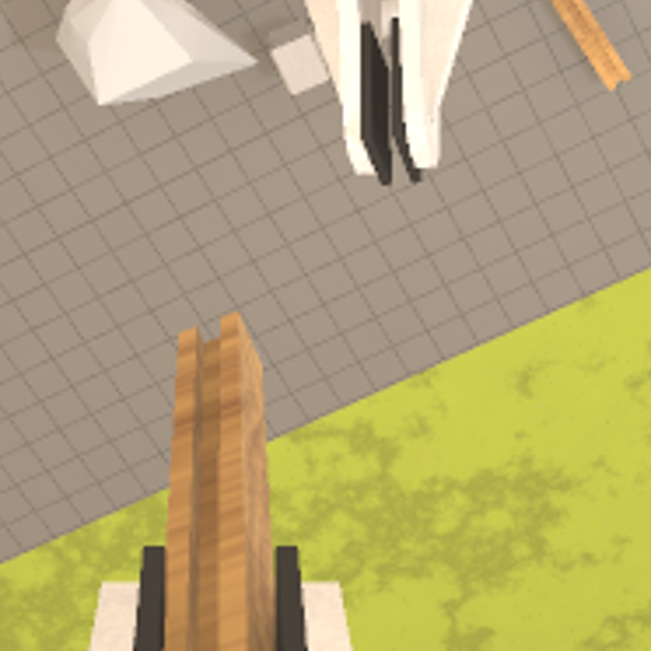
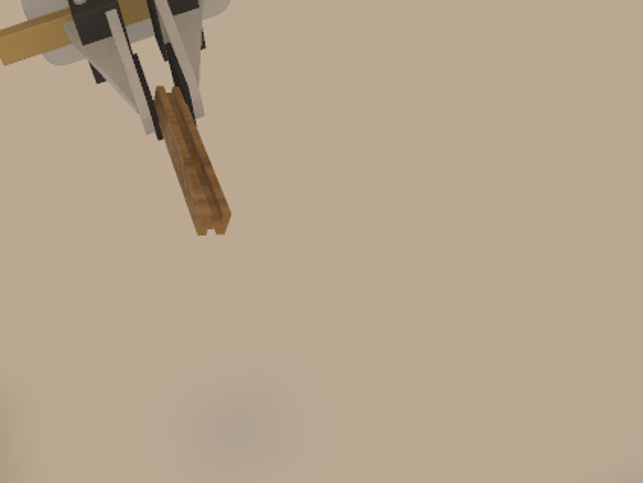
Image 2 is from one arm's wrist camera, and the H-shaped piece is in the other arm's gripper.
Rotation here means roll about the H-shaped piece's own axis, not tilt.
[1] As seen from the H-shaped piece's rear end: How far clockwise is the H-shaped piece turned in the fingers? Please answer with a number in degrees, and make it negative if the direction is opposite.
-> -22
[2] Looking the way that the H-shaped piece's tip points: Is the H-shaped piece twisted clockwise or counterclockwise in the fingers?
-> counterclockwise
